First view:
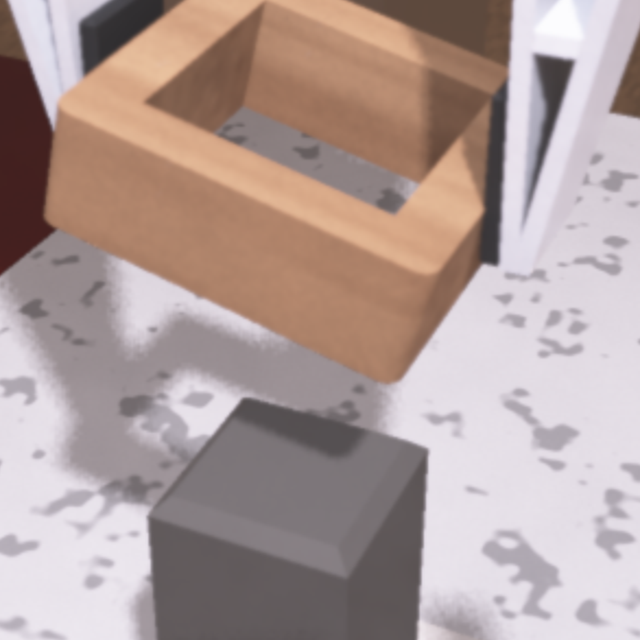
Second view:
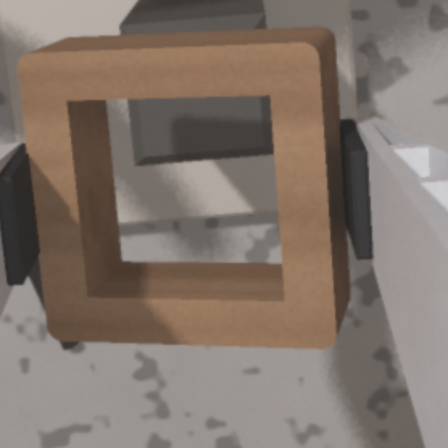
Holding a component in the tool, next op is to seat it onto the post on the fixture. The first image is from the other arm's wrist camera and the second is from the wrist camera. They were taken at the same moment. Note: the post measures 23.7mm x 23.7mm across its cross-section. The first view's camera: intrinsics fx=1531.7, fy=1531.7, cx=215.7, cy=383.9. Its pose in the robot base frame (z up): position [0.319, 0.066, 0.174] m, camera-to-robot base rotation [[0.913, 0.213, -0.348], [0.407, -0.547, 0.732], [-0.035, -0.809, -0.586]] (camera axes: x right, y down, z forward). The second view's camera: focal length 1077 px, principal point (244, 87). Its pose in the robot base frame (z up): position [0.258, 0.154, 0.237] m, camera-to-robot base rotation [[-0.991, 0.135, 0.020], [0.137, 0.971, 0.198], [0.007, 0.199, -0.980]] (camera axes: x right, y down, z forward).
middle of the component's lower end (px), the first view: (296, 208)
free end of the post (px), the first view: (290, 467)
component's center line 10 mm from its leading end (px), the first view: (317, 126)
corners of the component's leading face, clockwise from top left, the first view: (36, 220), (219, 62), (530, 197), (394, 392)
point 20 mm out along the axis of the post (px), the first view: (289, 316)
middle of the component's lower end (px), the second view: (203, 171)
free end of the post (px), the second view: (198, 93)
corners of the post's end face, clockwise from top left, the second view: (131, 38), (254, 27), (264, 146), (144, 156)
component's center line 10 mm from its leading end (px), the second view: (182, 193)
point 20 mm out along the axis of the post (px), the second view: (193, 121)
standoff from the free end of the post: 30.0 mm
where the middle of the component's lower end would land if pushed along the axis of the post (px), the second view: (209, 120)
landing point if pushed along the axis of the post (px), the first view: (298, 440)
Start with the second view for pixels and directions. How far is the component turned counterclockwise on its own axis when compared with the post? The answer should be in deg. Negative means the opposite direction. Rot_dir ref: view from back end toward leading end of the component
-1
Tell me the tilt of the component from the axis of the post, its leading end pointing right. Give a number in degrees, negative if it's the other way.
+14
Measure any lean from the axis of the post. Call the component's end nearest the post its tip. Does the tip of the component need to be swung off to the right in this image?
No.
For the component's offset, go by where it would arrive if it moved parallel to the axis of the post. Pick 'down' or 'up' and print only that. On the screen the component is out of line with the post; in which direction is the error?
down
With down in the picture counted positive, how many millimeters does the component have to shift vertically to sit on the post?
-4.6 mm
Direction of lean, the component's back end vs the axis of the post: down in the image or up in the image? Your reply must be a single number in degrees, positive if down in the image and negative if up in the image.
0
